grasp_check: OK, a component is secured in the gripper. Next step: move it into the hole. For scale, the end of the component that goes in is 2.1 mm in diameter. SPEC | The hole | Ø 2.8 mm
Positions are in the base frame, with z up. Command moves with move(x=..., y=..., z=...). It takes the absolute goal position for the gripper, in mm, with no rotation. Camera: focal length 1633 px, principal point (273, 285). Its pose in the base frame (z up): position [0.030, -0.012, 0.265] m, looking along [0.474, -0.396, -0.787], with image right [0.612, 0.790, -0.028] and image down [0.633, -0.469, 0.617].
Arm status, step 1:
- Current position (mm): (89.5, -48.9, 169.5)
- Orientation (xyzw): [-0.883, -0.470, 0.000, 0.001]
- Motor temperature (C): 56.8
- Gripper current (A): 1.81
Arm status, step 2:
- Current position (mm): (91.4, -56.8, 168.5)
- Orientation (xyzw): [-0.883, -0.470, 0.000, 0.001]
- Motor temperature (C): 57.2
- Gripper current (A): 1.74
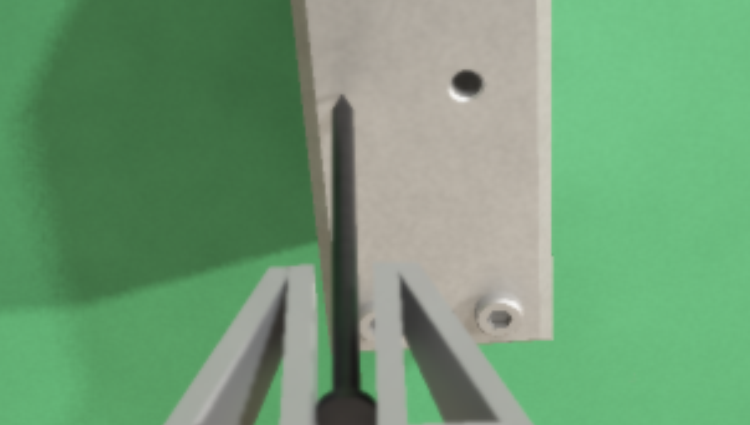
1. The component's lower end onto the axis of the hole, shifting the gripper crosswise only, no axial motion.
move(x=97.4, y=-47.2, z=168.5)
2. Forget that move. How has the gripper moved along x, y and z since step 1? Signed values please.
(1.9, -7.9, -1.0)
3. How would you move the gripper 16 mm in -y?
move(x=91.4, y=-72.8, z=168.5)
